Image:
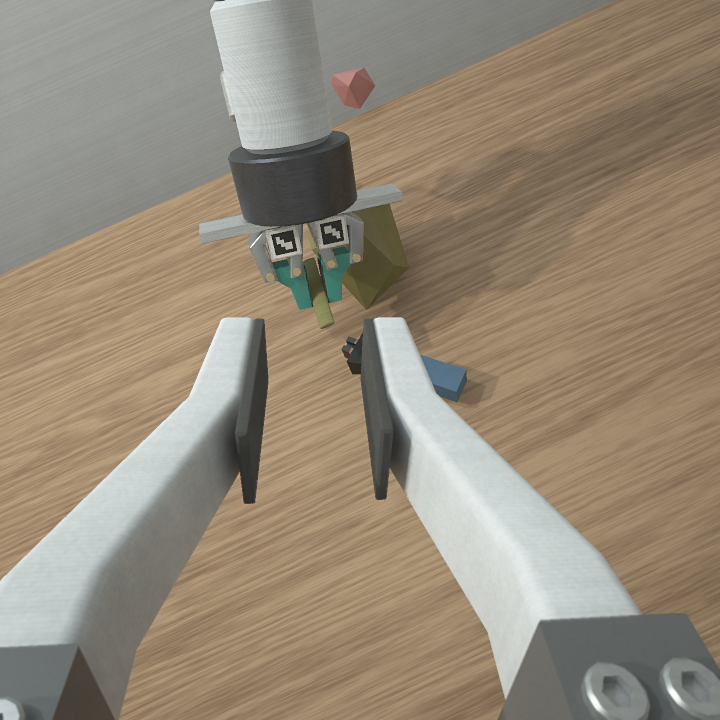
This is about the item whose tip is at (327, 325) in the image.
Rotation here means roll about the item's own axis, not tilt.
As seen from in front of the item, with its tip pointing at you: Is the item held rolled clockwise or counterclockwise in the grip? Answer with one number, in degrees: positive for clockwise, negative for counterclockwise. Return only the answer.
-17
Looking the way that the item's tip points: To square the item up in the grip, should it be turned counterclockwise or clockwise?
counterclockwise
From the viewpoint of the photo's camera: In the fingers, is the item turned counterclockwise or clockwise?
counterclockwise
